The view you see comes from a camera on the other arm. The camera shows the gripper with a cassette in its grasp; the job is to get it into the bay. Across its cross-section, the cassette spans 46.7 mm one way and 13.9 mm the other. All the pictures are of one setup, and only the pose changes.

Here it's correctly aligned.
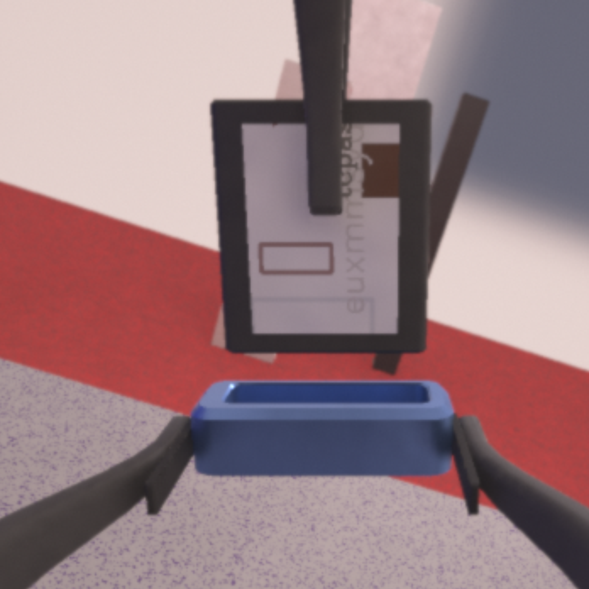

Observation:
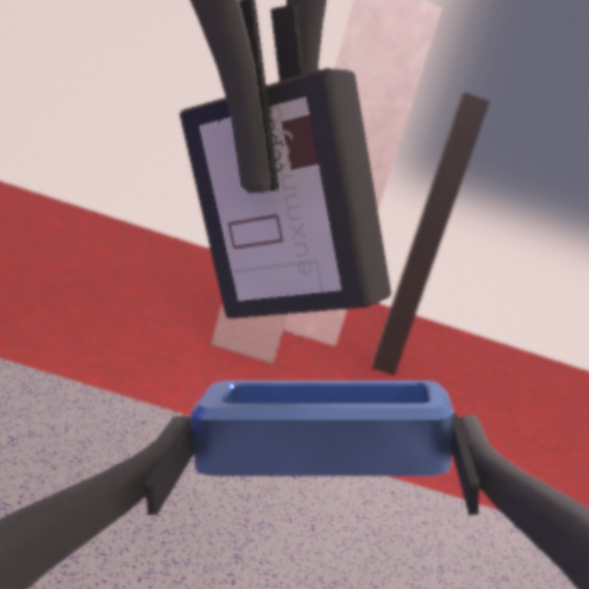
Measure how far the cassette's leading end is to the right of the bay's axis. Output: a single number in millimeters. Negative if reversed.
-5.0
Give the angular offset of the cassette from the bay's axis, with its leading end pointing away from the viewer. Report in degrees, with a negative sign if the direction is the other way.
-3
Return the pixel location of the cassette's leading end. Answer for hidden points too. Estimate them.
(306, 308)
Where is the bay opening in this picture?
(328, 392)

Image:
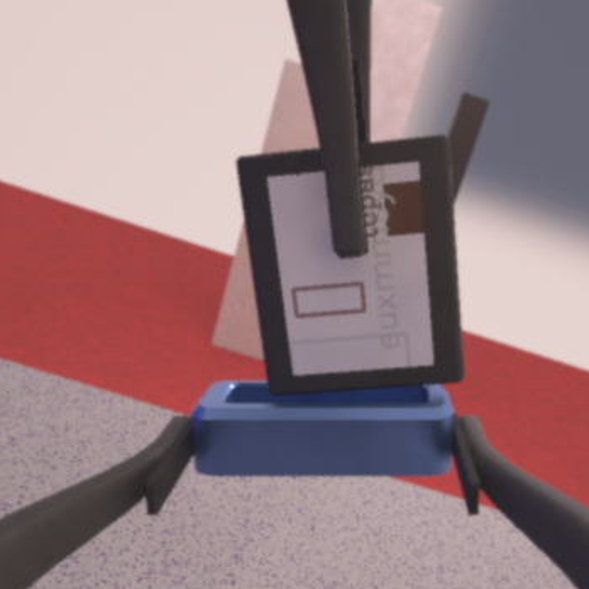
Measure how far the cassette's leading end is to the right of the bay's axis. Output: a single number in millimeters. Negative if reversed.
9.6
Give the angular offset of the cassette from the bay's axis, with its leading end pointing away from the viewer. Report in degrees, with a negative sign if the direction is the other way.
-2
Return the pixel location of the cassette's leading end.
(367, 382)
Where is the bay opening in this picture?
(328, 392)

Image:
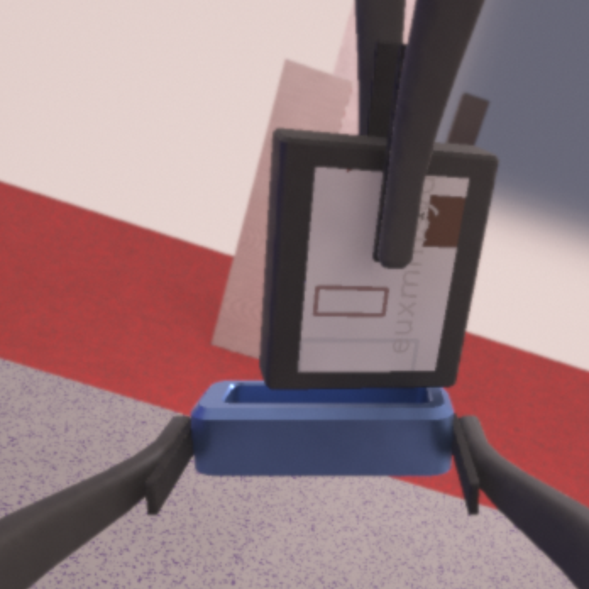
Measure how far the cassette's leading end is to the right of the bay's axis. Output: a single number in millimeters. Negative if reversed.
7.3
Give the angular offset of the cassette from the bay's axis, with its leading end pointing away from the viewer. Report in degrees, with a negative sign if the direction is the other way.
9
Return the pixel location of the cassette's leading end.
(358, 377)
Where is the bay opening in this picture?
(328, 392)

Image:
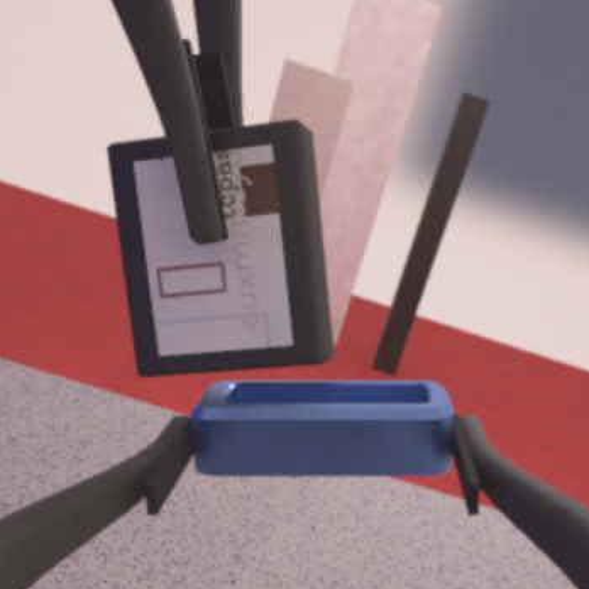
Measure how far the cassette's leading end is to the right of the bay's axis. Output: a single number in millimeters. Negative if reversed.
-21.8
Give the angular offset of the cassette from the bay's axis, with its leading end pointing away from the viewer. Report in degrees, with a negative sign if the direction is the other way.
-10
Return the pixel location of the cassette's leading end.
(237, 368)
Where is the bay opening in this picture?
(328, 392)

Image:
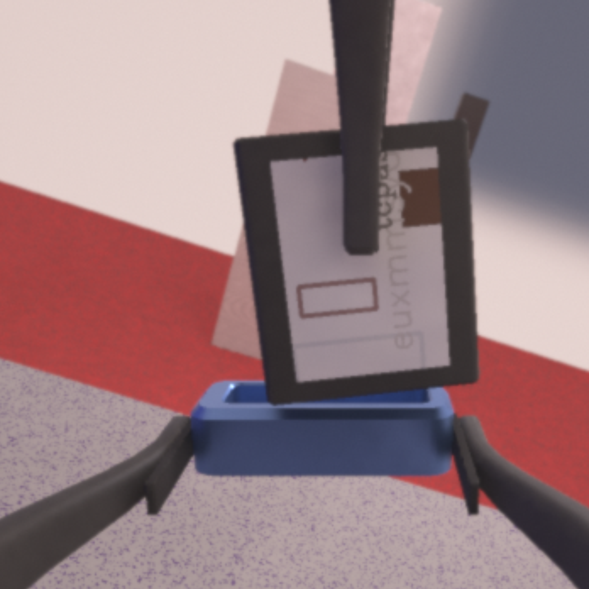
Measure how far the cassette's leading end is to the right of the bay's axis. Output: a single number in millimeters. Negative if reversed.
10.4
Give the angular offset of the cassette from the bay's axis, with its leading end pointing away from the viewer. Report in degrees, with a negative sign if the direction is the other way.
-1
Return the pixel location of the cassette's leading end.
(372, 387)
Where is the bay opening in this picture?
(328, 392)

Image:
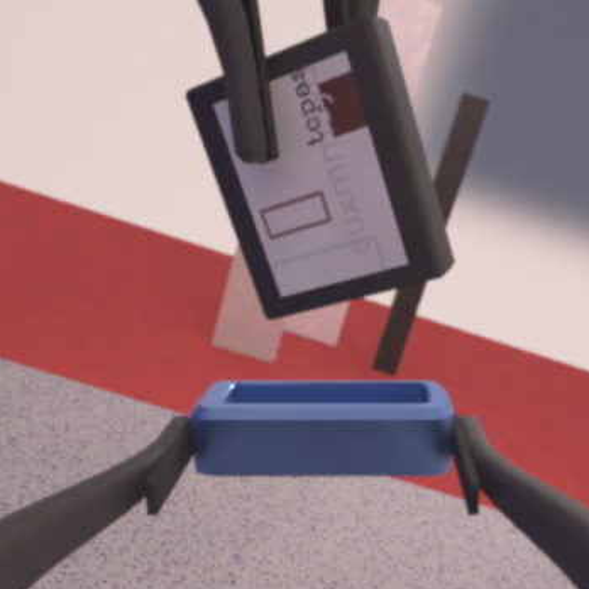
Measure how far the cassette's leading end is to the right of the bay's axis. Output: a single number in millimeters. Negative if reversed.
7.7
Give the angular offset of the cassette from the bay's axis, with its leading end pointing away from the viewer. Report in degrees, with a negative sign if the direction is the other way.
-1
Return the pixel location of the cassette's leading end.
(358, 293)
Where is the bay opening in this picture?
(328, 392)

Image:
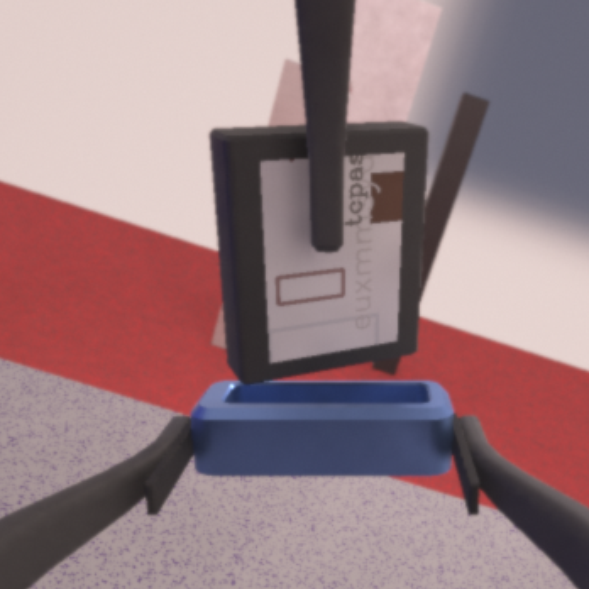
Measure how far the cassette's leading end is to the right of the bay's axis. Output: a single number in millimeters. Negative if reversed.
-0.6
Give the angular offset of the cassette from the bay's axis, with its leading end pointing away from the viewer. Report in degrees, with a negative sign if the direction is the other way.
9
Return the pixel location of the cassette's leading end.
(324, 359)
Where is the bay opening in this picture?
(328, 392)
